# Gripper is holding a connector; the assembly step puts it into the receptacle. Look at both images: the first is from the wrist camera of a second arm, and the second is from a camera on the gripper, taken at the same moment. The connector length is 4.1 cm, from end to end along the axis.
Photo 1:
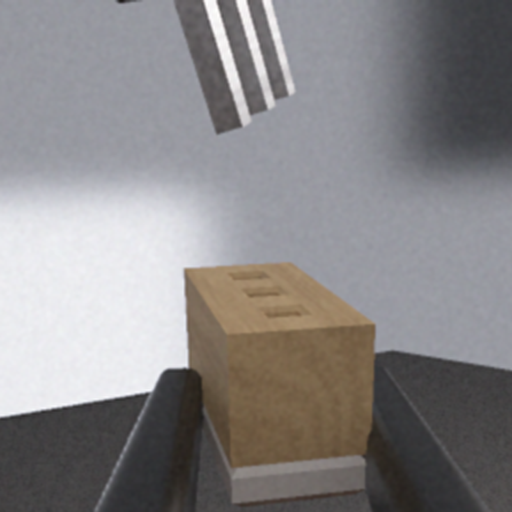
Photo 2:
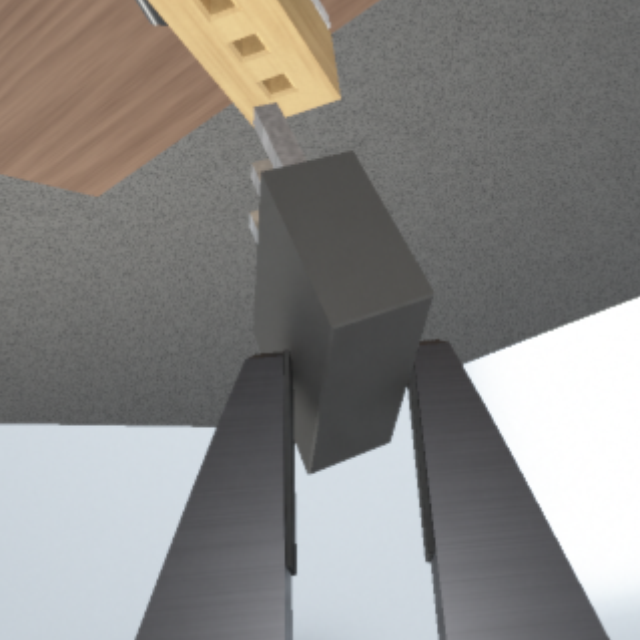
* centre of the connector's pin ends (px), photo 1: [259, 111]
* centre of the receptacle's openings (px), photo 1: [264, 291]
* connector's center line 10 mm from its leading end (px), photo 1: [236, 33]
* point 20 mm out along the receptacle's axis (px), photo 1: [263, 145]
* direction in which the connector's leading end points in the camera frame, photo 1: [0.30, 0.86, 0.42]
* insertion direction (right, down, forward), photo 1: [0.02, 0.93, 0.38]
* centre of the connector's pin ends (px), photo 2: [262, 168]
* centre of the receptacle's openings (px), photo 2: [249, 48]
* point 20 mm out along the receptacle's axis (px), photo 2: [255, 140]
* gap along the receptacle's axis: 24 mm
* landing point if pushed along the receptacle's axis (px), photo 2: [254, 55]
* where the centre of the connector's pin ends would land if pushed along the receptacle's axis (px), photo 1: [261, 288]
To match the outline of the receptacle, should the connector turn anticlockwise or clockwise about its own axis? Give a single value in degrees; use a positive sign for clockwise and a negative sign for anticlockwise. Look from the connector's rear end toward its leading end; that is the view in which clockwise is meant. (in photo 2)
-29
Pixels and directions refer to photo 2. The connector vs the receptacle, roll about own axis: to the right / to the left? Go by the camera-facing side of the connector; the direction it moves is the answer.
right
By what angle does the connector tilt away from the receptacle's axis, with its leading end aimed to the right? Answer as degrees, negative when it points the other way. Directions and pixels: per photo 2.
-16
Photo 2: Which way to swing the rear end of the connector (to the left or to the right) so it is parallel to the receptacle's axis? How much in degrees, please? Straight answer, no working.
left, 16°
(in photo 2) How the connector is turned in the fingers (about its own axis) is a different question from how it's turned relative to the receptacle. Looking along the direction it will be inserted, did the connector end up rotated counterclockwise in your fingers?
No
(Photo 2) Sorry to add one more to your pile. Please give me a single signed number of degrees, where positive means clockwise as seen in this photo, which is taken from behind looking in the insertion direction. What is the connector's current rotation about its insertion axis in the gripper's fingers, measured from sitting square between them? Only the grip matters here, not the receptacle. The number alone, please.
8
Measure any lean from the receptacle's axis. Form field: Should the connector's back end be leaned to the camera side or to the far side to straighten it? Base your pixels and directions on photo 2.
The back end should be leaned 7° to the far side.
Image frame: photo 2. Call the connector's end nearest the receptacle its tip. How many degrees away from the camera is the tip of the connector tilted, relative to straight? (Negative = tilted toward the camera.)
7°
